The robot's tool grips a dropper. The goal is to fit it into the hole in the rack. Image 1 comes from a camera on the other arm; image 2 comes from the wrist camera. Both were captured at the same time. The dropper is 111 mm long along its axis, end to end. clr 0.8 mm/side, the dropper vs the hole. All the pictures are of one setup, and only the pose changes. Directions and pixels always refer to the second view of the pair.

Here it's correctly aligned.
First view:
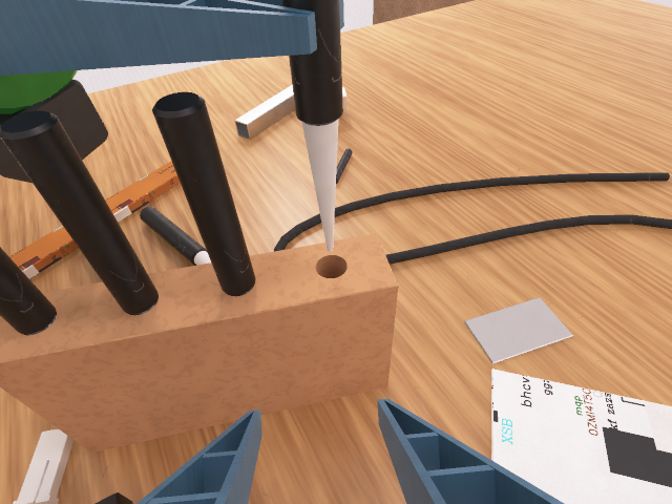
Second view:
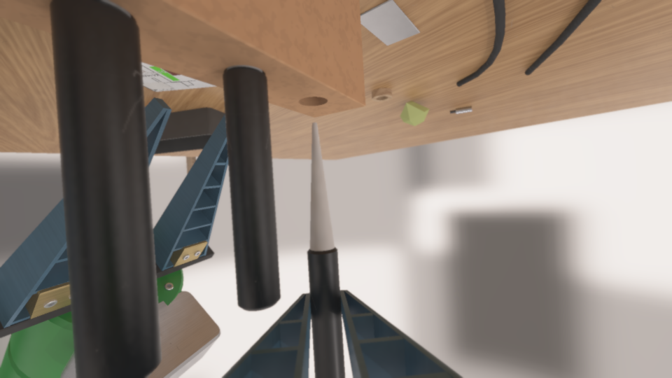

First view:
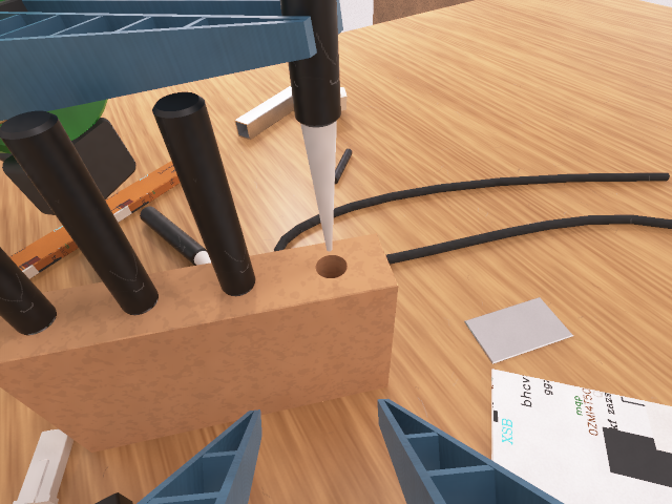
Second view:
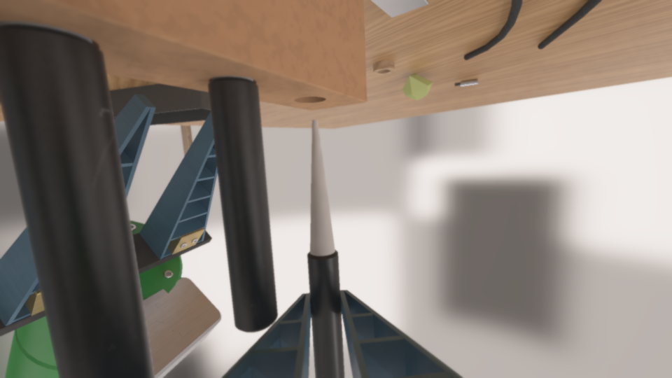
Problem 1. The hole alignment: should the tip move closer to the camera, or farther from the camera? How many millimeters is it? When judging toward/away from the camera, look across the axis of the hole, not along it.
Farther, 1 mm
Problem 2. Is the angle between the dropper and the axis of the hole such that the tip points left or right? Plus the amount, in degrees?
0 degrees
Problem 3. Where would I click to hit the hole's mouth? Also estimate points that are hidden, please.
[310, 99]
